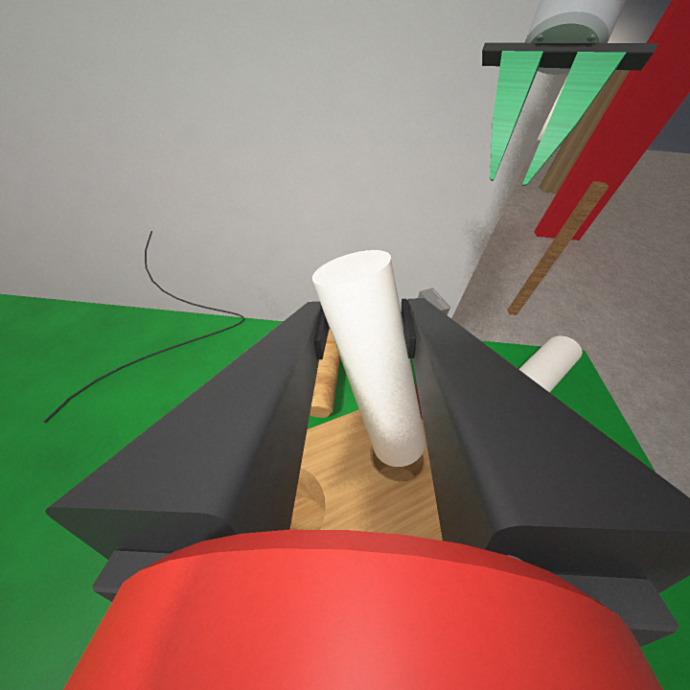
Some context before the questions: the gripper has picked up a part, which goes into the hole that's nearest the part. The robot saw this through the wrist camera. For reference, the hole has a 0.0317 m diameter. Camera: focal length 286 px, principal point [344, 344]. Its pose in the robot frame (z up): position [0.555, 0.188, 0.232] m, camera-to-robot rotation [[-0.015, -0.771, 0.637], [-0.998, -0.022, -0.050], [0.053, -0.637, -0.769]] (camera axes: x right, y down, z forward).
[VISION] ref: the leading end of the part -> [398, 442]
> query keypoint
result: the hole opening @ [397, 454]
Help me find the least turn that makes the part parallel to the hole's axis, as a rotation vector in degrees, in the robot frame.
[11, 0, -3]
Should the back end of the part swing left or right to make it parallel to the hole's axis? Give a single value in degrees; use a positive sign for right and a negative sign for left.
11
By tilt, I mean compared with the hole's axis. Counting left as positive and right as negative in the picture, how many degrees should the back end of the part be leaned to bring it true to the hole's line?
-11°
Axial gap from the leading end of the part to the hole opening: 12.2 mm
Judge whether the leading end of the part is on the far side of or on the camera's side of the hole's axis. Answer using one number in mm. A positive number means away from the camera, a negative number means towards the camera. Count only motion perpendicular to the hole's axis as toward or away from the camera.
0.0
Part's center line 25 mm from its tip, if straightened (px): [400, 414]
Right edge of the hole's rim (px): [423, 458]
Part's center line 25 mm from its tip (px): [391, 415]
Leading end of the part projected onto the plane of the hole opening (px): [397, 454]
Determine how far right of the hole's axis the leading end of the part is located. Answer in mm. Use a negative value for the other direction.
0.0
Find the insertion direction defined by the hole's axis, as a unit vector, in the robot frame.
[-0.27, -0.11, -0.96]
